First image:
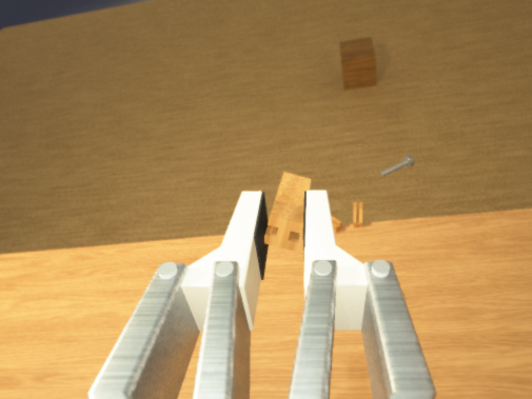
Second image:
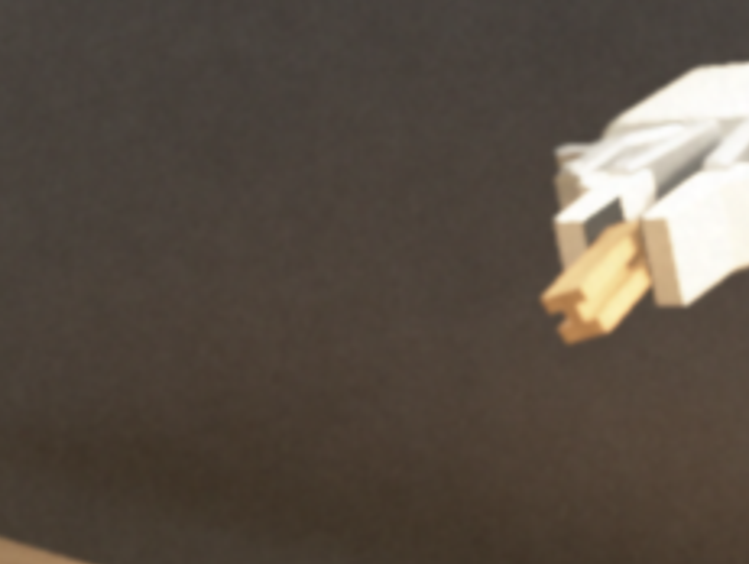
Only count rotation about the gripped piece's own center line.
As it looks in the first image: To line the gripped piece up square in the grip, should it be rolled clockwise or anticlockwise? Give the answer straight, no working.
Anticlockwise
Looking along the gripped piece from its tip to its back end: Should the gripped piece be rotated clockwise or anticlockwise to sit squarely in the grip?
Clockwise
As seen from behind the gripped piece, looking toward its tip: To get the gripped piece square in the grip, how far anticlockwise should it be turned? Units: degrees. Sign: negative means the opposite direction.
16
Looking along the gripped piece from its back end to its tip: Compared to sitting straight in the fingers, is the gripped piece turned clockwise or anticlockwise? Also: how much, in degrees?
16 degrees clockwise
